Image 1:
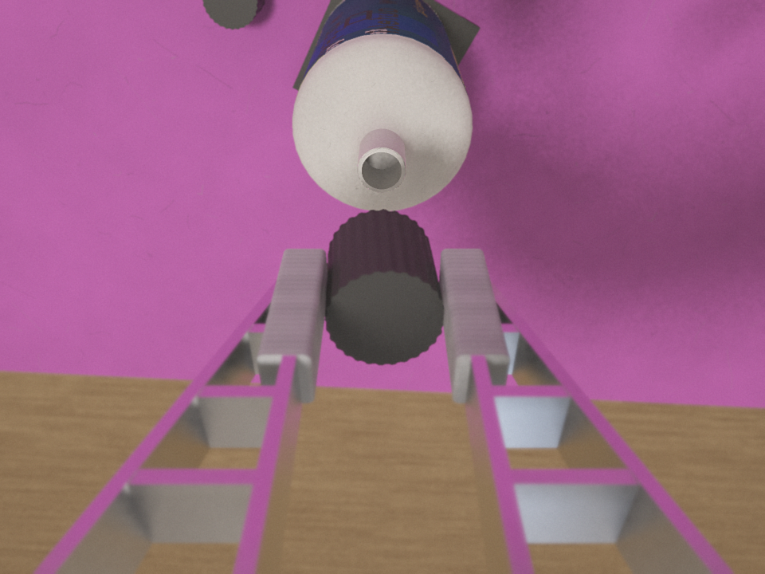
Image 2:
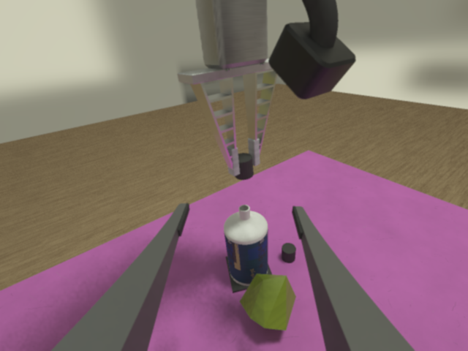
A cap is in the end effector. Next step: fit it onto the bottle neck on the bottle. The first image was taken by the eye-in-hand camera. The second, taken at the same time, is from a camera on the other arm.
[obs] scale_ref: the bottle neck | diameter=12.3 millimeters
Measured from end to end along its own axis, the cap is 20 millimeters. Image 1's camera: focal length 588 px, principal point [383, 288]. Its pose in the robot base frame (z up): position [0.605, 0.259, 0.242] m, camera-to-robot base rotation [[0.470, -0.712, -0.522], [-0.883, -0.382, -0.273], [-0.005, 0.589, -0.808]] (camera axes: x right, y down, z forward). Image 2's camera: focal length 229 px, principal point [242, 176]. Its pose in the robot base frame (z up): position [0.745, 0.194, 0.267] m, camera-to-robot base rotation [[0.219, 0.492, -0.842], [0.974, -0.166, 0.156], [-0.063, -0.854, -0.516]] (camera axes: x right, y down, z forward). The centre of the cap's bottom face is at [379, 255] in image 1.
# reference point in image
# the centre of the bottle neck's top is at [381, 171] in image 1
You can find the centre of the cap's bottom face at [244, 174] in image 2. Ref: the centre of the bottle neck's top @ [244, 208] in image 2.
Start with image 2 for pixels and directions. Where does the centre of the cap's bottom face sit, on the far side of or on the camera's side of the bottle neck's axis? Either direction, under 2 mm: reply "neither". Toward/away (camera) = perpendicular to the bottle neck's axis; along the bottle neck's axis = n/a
camera's side
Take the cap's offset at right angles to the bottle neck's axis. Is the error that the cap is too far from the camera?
No
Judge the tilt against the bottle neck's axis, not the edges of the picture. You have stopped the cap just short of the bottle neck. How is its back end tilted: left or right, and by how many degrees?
Left, 2.4°
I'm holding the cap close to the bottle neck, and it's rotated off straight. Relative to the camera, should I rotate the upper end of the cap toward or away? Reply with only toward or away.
away
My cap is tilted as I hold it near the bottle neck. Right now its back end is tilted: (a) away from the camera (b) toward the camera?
b
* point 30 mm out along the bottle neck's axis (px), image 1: [380, 232]
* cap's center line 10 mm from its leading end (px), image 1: [382, 286]
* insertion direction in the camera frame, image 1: [0.00, -0.59, 0.81]
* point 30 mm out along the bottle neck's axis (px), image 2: [242, 185]
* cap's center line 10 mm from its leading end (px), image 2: [243, 166]
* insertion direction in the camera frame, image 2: [0.06, 0.85, 0.52]
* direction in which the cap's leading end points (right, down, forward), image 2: [0.10, 0.83, 0.55]
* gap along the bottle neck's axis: 44.7 mm
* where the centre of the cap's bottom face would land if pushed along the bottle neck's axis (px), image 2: [246, 209]
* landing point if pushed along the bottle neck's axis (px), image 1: [381, 156]
